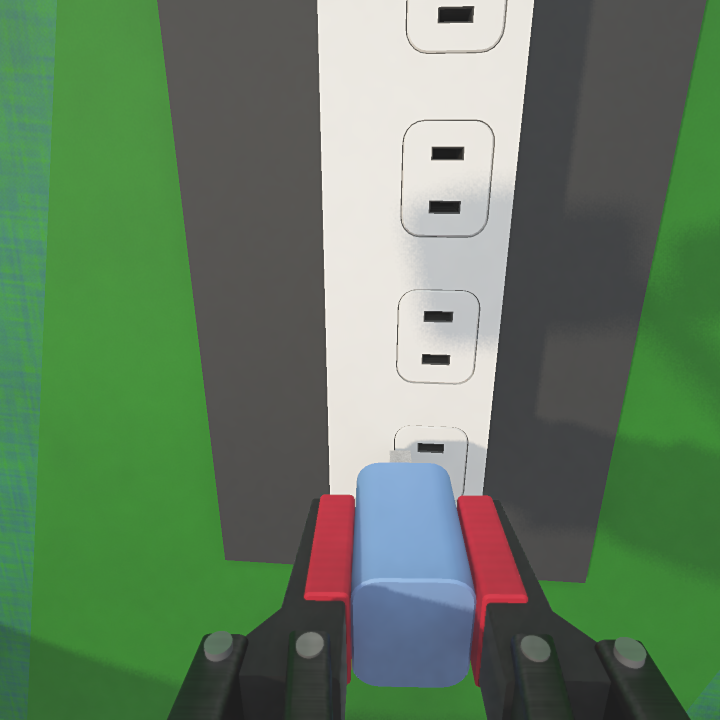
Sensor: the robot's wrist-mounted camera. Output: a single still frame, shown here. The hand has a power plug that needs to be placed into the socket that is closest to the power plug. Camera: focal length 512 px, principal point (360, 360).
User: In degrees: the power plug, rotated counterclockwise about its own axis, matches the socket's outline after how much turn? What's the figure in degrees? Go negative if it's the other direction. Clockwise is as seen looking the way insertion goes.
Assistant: -1

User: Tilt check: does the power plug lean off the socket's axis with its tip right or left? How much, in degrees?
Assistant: Left, 3°

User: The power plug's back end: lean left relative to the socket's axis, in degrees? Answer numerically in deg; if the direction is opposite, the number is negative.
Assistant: -3

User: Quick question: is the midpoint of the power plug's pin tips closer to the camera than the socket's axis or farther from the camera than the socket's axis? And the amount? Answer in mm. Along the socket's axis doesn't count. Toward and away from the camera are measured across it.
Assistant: Farther, 0.1 mm

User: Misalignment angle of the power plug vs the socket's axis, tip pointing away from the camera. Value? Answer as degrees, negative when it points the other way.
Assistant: -2

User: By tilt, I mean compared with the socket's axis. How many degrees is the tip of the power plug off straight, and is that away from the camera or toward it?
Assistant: 2°, toward the camera

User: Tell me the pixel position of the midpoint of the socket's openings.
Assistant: (429, 465)

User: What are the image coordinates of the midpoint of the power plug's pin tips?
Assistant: (399, 469)

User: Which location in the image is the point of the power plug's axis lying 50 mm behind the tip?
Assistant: (409, 604)

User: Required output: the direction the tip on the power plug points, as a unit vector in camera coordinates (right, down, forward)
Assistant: [0.03, -0.40, 0.92]

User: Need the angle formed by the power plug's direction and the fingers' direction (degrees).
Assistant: 3°

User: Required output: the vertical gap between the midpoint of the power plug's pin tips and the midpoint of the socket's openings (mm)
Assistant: 1.7 mm

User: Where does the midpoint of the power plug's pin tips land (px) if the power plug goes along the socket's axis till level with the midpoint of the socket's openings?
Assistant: (399, 466)
